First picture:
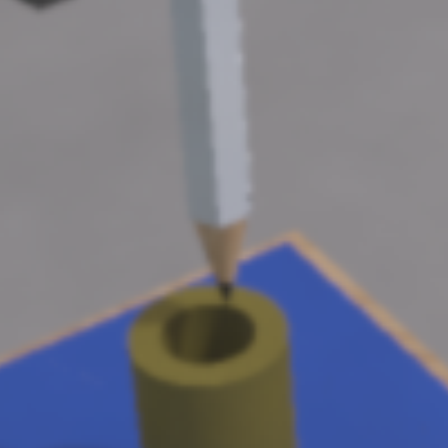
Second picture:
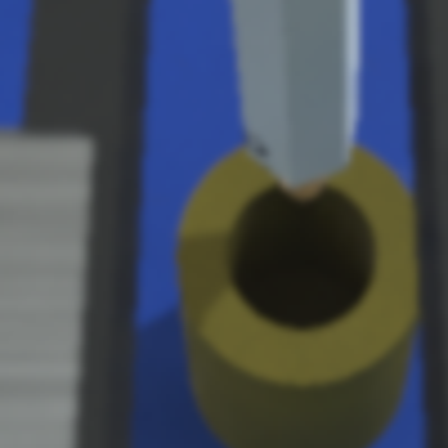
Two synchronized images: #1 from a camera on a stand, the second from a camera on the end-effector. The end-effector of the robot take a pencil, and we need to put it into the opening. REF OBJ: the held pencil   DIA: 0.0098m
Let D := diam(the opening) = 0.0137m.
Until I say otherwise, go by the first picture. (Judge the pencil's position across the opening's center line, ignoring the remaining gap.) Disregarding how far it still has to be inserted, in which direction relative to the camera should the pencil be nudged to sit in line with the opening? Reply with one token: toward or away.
toward
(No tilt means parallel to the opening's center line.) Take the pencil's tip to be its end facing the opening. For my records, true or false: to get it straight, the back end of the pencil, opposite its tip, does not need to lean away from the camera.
True
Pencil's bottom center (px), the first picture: x=226, y=299
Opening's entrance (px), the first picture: x=207, y=333
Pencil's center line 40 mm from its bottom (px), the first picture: x=207, y=51
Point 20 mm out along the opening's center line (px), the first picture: x=196, y=218
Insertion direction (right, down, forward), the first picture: [0.11, 0.72, 0.68]
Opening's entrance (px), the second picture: x=301, y=253
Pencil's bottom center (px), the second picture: x=304, y=198
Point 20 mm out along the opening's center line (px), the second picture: x=304, y=179
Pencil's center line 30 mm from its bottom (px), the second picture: x=298, y=60
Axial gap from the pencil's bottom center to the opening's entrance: 4.0 mm
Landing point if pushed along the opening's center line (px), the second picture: x=303, y=212
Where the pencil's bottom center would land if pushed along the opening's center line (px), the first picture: x=228, y=322
